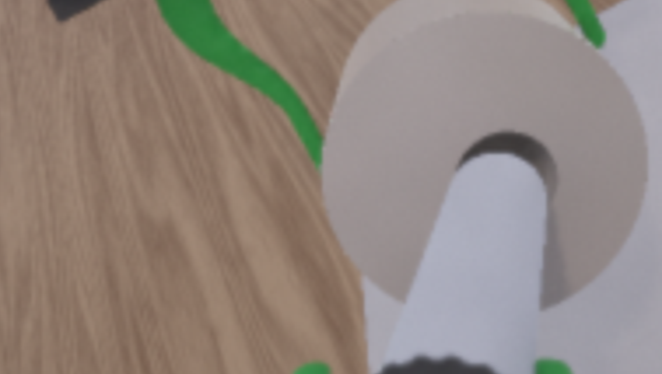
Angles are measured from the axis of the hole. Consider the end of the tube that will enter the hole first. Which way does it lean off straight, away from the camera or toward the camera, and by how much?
Away from the camera, 3°
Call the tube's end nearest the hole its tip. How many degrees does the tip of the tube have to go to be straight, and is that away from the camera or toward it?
3°, toward the camera
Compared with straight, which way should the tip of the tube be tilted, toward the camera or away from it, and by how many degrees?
Toward the camera, 3°
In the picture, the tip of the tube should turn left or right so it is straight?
left
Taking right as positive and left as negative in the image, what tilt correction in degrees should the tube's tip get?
-8°
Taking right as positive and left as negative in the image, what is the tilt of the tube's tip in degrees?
8°
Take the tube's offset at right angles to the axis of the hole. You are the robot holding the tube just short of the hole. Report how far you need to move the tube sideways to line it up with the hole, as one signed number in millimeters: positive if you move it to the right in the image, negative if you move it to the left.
+2.3 mm
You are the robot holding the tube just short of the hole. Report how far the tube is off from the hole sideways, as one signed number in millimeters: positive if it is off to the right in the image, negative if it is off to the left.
-2.3 mm
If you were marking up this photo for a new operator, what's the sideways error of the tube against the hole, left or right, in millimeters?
Left, 2.3 mm
